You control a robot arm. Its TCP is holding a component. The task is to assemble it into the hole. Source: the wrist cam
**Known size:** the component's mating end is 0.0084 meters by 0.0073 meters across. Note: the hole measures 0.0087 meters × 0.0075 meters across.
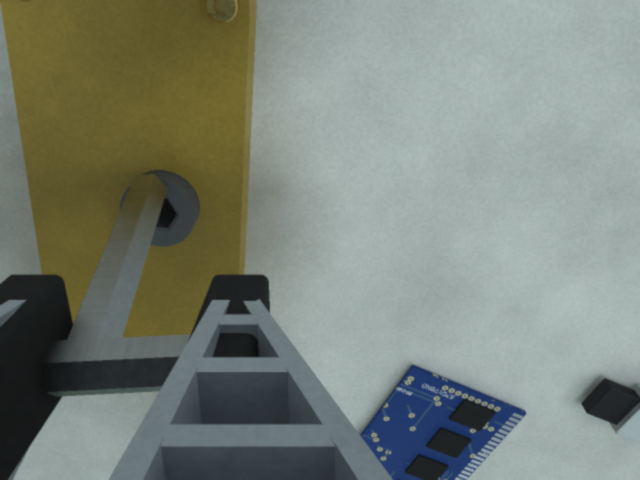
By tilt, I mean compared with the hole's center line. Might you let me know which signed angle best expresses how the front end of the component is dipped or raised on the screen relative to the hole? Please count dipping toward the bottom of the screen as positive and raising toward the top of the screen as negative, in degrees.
-9°
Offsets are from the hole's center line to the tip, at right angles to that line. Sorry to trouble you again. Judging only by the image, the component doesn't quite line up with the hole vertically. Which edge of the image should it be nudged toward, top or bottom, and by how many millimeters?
Bottom, 7.5 mm
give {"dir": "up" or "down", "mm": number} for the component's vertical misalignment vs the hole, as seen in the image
{"dir": "up", "mm": 7.5}
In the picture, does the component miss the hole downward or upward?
It misses upward in the picture.
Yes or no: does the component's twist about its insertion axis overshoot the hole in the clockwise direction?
No
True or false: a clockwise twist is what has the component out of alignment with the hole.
False
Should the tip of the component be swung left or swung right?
It should be swung right.
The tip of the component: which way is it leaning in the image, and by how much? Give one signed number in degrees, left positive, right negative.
4°
